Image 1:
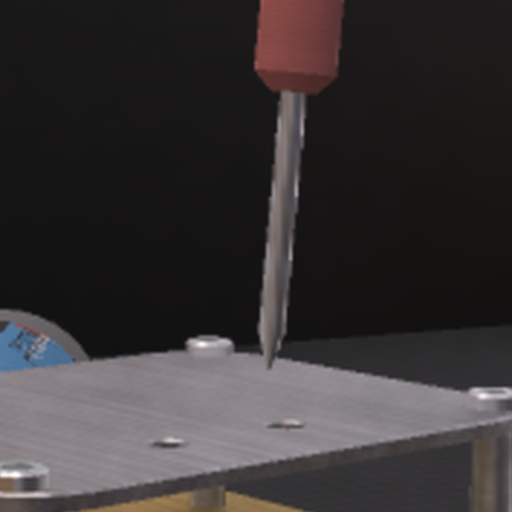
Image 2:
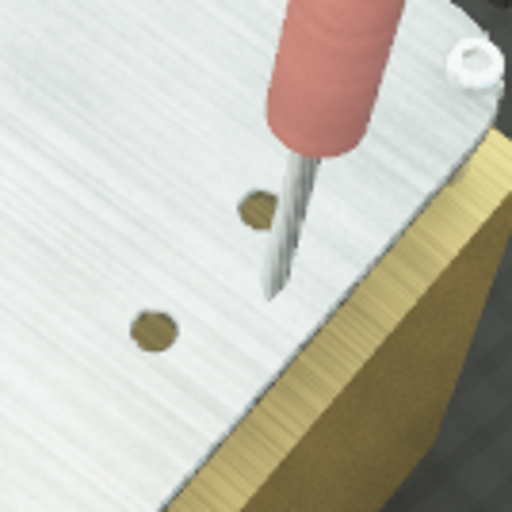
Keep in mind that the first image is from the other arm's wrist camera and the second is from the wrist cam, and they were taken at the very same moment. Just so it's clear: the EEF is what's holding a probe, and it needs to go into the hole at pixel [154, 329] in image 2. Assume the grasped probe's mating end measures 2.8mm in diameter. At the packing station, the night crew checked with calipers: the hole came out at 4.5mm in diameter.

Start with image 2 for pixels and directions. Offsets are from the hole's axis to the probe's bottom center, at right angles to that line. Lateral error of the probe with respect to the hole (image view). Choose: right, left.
Right
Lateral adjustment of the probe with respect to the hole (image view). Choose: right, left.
Left
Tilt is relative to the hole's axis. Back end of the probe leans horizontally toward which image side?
Right
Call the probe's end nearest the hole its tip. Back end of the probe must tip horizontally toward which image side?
Left
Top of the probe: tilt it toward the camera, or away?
Toward
